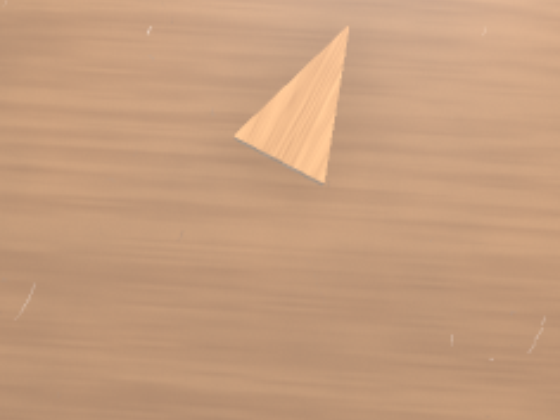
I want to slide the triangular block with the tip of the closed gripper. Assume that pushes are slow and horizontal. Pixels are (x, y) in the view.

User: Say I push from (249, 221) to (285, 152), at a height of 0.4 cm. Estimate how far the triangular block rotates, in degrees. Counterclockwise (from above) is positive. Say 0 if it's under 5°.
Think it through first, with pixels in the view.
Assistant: In the view, it goes mostly up.
The center of mass is at (302, 116).
The push's line passes through the center of mass.
Pushing up, through the center of mass, slides it with almost no turn.
Answer: 0
